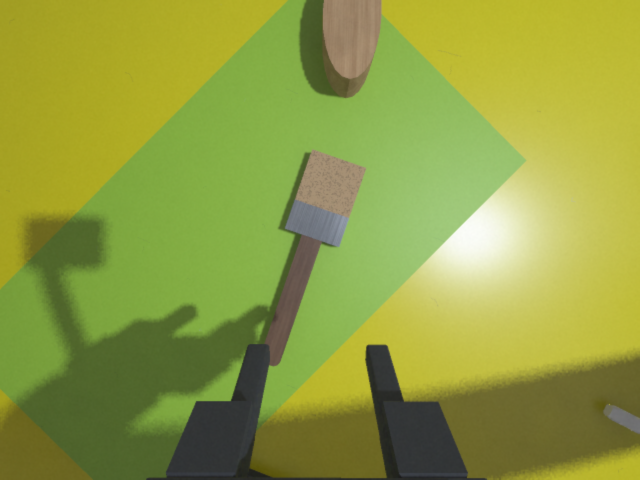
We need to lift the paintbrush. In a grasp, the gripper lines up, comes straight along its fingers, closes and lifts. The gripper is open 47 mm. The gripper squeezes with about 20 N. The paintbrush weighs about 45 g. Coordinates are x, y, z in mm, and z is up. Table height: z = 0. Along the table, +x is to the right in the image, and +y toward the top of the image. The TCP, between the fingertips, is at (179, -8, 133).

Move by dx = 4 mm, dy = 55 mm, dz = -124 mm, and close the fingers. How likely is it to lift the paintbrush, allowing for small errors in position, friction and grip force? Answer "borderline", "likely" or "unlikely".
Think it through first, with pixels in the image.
Open fingertips: (295, 239) and (349, 239)
Their height above the table: 9 mm
Way in: clear.
The fingers overlap it by 6 mm from their tips.
Width at the pads: 37 mm
Once gripped, the pads press on it about 20° from head-on.
Weight: about 45 g
Center of mass: (311, 239)
The pads can hold that.
Answer: likely
